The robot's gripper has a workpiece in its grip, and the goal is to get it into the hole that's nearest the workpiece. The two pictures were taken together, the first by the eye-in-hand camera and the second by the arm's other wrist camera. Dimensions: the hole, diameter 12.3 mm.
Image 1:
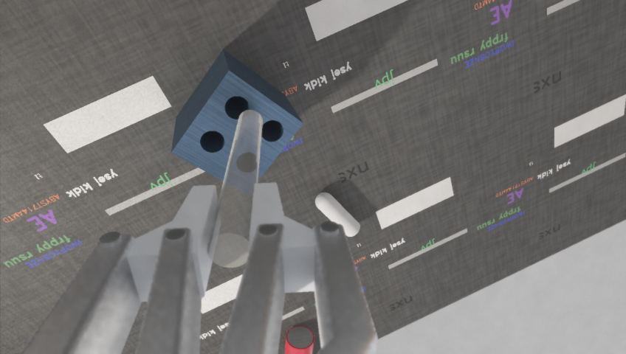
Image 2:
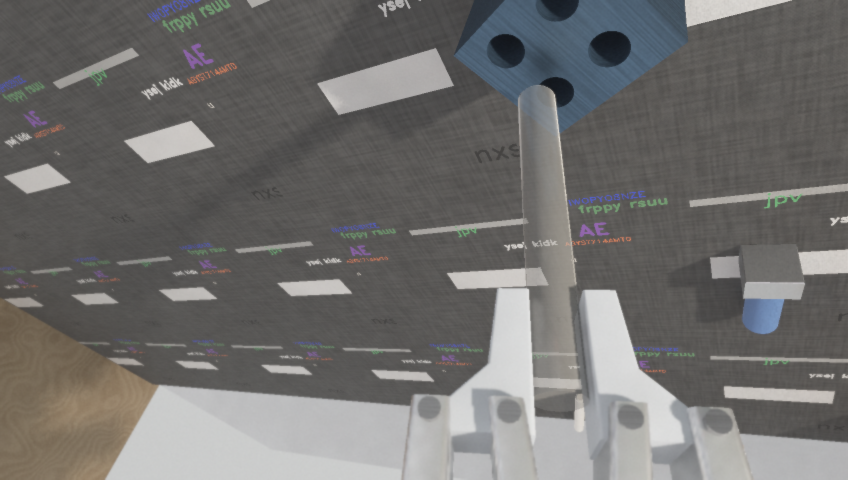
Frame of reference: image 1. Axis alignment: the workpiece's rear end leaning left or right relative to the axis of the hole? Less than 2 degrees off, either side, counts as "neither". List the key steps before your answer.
Tip at x=250, y=120
50 mm back along its center line: x=243, y=166
If it were straight, that would be at x=265, y=166
The difference has a component of 21.8 px left
At about 2.65 px/mm, that's 21.8 / 2.65 = 8.2 mm
Its rear end leans asin(8.2 / 50) = 9° that way, so its tip points right
Final answer: Left

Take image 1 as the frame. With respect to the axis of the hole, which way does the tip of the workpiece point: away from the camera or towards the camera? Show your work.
Tip at x=250, y=120
50 mm back along its center line: x=243, y=166
If it were straight, that would be at x=265, y=166
The difference has a component of 4.5 px towards the camera
At about 2.33 px/mm, that's 4.5 / 2.33 = 1.9 mm
Its rear end leans asin(1.9 / 50) = 2° that way, so its tip points away from the camera
Final answer: Away

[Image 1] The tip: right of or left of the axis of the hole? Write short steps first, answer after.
Tip at x=250, y=120, hole at x=237, y=108
Gap along the axis ≈ 9.1 mm
Pushed straight in, it lands at x=248, y=114
Its miss has a component of 9.2 px right
Scale that way ≈ 1.98 px/mm
Offset = 9.2 / 1.98 = 4.6 mm
Final answer: Right

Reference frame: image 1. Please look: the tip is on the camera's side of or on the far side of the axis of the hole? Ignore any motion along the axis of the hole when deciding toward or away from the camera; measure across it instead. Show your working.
Image 1: tip at x=250, y=120, hole at x=237, y=108
Image 2: tip at x=536, y=98, hole at x=555, y=92
Let g be the gap along the axis, d the offset away from image 1's camera, and s the offset to the right in image 1
s ≈ 4.6 mm
In image 1 it looks 7.4 mm out along the axis: 0.32 g + 0.95 d - 0.03 s = 7.4
In image 2 it looks 2.4 mm out along the axis: 0.6 g - 0.78 d + 0.18 s = 2.4
Solving: g = 9.0 mm, d = 4.9 mm
Final answer: Far side
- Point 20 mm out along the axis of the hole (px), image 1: x=240, y=121
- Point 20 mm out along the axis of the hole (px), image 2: x=548, y=132
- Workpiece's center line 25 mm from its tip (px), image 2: x=540, y=152
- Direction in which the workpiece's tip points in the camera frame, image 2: [0.08, -0.80, 0.60]
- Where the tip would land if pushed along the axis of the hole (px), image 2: x=539, y=81
